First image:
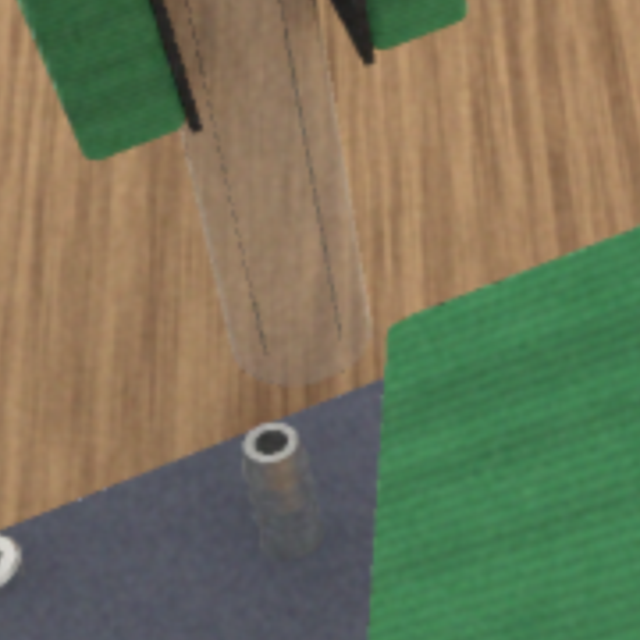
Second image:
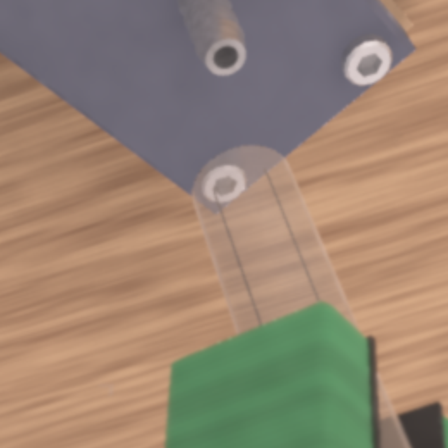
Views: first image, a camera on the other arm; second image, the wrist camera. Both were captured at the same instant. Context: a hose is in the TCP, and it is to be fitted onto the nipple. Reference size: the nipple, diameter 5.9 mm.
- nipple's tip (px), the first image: (270, 442)
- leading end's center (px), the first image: (302, 337)
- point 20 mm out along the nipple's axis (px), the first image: (230, 267)
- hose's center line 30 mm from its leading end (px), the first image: (238, 21)
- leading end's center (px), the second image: (241, 185)
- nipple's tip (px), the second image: (225, 57)
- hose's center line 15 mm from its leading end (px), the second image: (278, 282)
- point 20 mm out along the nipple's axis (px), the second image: (272, 170)
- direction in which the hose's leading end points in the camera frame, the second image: [-0.26, -0.78, 0.58]
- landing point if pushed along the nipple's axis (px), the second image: (210, 102)
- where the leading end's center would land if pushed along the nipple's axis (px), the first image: (327, 467)
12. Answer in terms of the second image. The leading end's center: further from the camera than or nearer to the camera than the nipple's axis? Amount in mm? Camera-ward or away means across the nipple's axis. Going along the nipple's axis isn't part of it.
further, 5 mm
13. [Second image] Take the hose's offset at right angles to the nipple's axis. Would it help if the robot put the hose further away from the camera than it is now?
No
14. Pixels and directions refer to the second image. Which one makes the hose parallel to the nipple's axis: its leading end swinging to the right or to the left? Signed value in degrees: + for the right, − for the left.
0
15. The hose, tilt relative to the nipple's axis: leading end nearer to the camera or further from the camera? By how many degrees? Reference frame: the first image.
0 degrees
